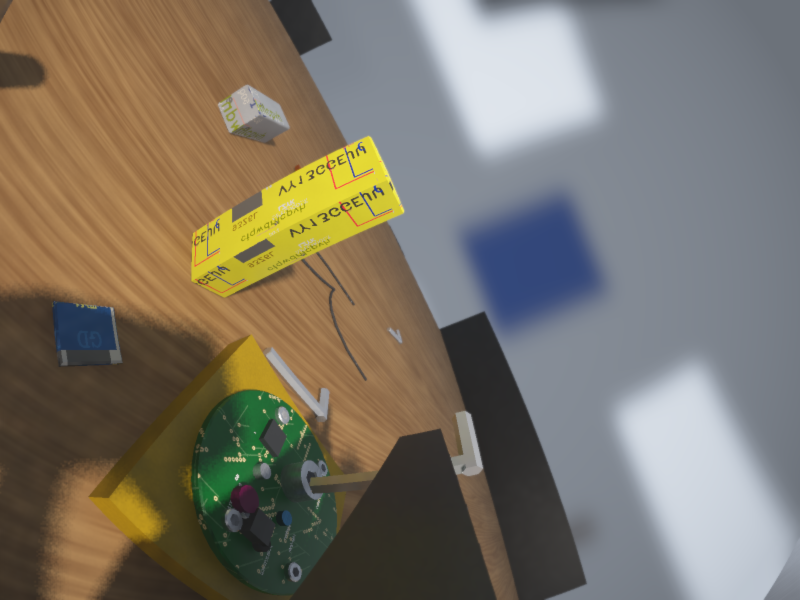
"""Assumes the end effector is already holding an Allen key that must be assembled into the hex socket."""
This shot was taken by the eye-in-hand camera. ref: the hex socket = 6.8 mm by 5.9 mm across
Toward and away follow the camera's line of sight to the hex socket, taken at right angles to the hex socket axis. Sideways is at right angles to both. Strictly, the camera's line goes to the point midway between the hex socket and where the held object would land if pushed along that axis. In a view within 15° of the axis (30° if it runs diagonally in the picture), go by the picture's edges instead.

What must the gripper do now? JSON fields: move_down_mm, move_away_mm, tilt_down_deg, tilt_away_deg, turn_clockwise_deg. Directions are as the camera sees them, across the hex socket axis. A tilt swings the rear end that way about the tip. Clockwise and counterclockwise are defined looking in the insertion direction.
{"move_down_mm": -1.8, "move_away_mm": 4.4, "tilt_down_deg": -6, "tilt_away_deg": -5, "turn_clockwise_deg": 13}
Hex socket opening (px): [313, 479]
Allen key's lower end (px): [312, 485]
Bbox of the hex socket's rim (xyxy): [307, 470, 318, 488]
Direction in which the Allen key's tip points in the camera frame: [-0.96, 0.25, 0.15]
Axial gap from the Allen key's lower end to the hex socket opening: 2.2 mm
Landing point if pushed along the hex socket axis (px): [307, 486]
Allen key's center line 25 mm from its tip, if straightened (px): [387, 469]
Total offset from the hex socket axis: 4.8 mm
